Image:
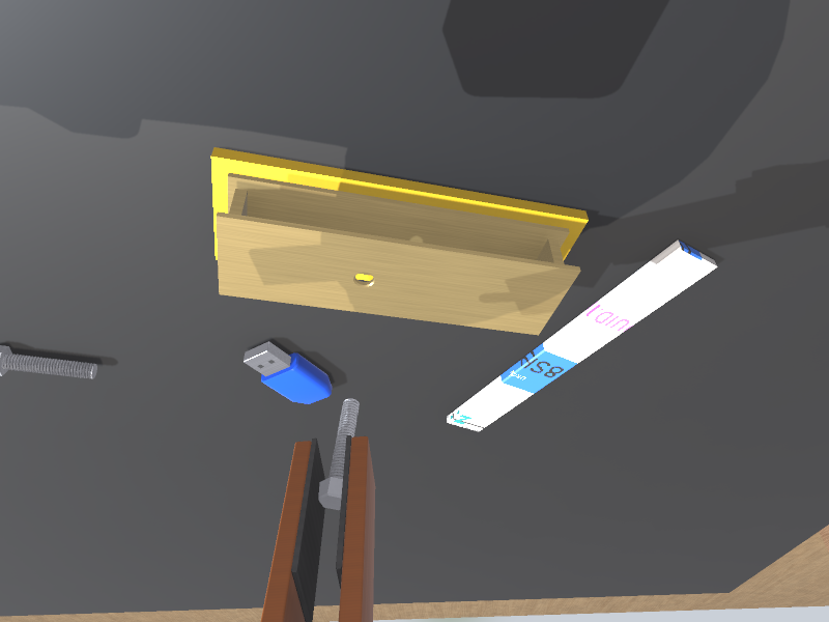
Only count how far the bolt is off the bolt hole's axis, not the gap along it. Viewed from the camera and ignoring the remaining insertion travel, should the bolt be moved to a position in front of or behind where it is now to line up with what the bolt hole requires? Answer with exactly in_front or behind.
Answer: in_front
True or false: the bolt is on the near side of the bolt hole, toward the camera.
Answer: False
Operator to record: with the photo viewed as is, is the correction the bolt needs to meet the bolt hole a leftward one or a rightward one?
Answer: Rightward
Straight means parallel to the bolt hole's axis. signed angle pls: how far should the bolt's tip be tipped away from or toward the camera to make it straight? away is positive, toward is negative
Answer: -6°
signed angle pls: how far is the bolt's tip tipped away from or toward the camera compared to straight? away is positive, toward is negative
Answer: +6°
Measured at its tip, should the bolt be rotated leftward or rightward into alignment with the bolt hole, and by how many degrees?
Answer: Leftward, 6°
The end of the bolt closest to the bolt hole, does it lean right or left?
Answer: It leans right.
